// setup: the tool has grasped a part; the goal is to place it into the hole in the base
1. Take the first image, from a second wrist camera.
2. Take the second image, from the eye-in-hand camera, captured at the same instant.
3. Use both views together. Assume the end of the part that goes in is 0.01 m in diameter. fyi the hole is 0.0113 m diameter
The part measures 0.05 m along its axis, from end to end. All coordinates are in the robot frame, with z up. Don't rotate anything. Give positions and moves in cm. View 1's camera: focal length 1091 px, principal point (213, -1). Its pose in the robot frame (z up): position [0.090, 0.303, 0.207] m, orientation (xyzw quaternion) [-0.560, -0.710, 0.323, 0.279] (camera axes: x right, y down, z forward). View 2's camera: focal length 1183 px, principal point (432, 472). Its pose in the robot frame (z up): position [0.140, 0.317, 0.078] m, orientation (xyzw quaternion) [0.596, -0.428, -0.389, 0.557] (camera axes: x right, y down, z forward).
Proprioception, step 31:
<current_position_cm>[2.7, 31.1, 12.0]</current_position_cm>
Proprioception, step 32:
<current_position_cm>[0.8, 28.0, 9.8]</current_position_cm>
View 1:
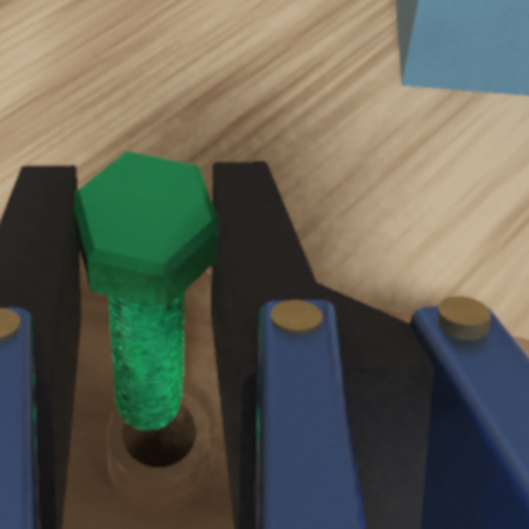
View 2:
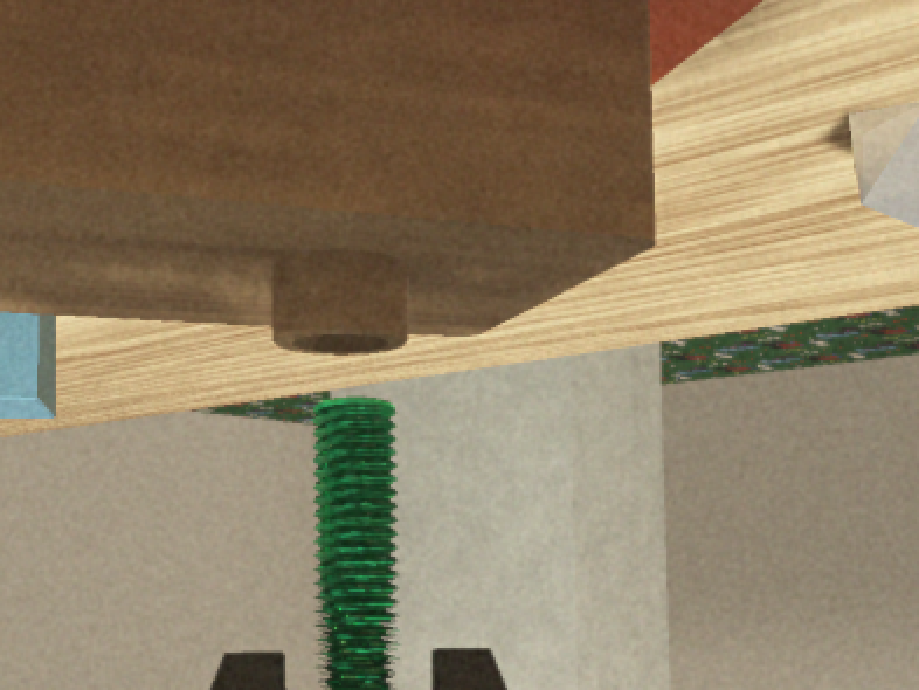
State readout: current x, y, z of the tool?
[0.8, 28.0, 9.8]
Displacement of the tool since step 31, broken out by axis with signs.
[-1.9, -3.1, -2.2]
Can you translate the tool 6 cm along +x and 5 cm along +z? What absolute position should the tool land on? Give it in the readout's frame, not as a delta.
[6.8, 28.0, 14.8]
